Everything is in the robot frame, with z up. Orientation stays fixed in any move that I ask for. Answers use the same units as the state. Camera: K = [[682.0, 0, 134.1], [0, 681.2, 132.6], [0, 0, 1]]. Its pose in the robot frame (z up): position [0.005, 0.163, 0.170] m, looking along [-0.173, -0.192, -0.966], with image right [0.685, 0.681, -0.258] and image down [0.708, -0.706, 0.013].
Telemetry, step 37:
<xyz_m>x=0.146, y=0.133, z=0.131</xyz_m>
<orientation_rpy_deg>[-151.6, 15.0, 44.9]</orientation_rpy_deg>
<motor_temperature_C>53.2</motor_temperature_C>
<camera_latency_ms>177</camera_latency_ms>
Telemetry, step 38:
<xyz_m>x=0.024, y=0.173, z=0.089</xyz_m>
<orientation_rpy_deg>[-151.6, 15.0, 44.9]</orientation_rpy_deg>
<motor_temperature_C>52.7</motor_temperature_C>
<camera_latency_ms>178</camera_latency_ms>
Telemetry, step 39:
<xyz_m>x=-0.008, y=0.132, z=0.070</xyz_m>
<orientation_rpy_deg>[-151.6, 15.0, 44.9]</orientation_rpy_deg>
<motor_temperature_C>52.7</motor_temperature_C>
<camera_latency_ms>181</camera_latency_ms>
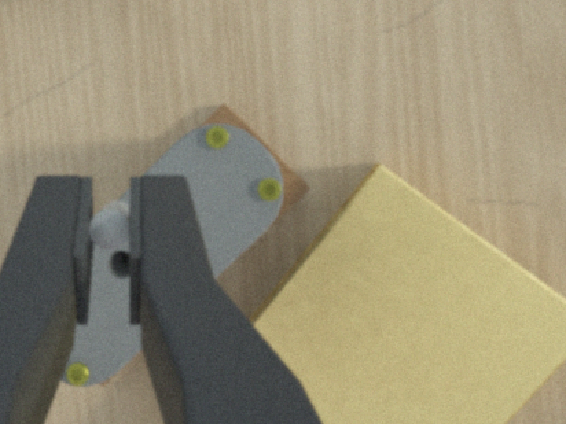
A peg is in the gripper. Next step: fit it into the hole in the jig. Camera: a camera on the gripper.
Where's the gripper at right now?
x=-0.008, y=0.132, z=0.070
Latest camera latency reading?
181 ms
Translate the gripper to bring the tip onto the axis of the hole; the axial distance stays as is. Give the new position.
x=-0.001, y=0.124, z=0.071
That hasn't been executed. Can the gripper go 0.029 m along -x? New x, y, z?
x=-0.037, y=0.132, z=0.070
